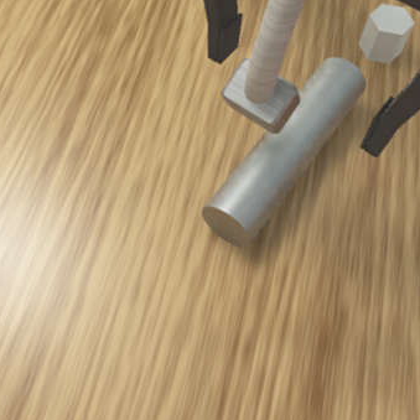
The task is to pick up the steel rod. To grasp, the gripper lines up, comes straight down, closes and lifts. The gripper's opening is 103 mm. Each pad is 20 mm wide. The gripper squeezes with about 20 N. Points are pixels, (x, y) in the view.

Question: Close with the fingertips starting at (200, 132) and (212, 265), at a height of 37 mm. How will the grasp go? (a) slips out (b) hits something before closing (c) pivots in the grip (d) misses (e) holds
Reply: a
